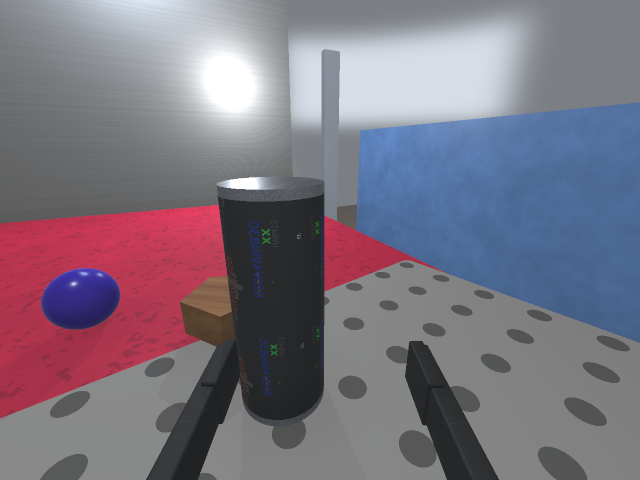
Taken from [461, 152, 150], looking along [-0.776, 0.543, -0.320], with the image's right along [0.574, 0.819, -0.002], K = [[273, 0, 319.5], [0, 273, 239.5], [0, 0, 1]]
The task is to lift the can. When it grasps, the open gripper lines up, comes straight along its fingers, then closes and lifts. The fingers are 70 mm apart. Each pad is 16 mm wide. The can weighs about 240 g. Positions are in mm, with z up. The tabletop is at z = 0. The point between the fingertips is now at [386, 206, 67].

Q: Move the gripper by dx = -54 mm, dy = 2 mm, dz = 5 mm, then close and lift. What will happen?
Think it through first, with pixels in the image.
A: Open fingertips: [208, 292] and [331, 292]
Their height above the table: 72 mm
Way in: clear.
The fingers overlap it by 24 mm from their tips.
Width at the pads: 52 mm
Once gripped, the pads press on it about 10° from head-on.
Weight: about 240 g
Center of mass: [278, 298]
The pads can hold that.
Answer: It's held firmly, and lifts cleanly.
